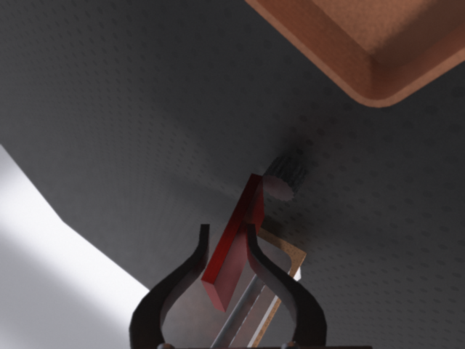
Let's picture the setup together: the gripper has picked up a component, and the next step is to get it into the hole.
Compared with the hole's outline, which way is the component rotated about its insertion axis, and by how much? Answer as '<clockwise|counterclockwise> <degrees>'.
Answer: counterclockwise 10.5

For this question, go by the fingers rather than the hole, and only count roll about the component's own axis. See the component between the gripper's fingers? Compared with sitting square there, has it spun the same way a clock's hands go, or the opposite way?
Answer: It has spun the same way as a clock's hands, by 23.8°.

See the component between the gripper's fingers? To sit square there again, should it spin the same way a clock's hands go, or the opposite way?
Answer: It should spin the opposite way to a clock's hands, by 23.8°.

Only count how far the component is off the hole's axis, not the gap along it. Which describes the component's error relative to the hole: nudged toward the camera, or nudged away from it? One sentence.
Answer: It's nudged away from the camera.

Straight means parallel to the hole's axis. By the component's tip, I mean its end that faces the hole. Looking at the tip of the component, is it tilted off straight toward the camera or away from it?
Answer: Toward

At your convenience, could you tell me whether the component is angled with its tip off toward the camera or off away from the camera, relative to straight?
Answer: Toward

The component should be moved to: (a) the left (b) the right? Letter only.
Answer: a

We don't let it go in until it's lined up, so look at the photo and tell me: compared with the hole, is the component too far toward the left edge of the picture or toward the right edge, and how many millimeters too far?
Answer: Toward the right edge, 3.2 mm

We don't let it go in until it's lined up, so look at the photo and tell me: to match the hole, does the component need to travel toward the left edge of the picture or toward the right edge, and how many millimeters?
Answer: Toward the left edge, 3.2 mm

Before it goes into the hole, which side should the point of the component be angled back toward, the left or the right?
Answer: It should be angled back toward the left.
